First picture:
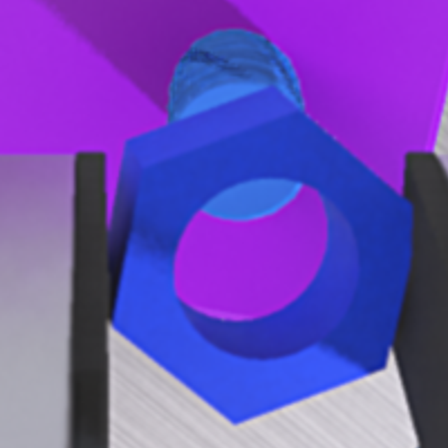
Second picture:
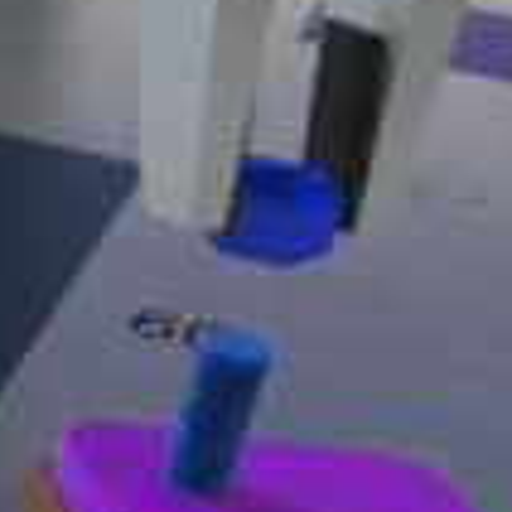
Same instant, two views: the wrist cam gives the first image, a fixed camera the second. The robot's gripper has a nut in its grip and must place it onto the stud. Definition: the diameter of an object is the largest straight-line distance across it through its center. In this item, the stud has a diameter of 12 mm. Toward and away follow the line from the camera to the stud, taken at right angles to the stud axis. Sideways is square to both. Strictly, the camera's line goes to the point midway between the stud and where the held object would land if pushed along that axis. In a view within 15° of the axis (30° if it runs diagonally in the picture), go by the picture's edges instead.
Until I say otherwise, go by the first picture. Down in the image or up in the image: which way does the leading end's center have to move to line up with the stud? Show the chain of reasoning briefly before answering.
Leading end at (241, 235), stud at (238, 151)
Gap along the axis ≈ 18.1 mm
Pushed straight on, it lands at (237, 182)
Its miss has a component of 31.0 px down in the image
Scale that way ≈ 12.29 px/mm
Offset = 31.0 / 12.29 = 2.5 mm
Final answer: up
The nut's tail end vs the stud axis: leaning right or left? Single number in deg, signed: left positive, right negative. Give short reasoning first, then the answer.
Leading end at (241, 235)
10 mm back along its center line: (266, 269)
If it were straight, that would be at (243, 270)
The difference has a component of 23.0 px right
At about 14.89 px/mm, that's 23.0 / 14.89 = 1.5 mm
Its tail end leans asin(1.5 / 10) = 9° that way, so its leading end points left
Final answer: -9
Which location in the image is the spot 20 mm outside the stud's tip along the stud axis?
(243, 207)
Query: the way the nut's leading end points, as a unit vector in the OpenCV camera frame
[-0.11, -0.26, 0.96]
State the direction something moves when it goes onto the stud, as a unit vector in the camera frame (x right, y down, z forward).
[0.05, -0.26, 0.96]
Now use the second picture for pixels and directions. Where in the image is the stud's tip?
(239, 342)
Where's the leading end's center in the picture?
(263, 238)
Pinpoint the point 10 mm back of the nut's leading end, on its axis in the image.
(273, 184)
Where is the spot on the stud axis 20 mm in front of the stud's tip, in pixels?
(274, 235)
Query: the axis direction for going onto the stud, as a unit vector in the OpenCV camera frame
[-0.19, 0.90, 0.40]
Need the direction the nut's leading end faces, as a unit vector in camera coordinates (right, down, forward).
[-0.04, 0.89, 0.45]
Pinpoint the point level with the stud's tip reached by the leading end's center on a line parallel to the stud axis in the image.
(231, 335)
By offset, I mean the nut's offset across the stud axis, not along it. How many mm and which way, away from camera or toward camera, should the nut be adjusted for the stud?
2.1 mm toward the camera.
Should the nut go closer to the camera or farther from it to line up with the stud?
Closer
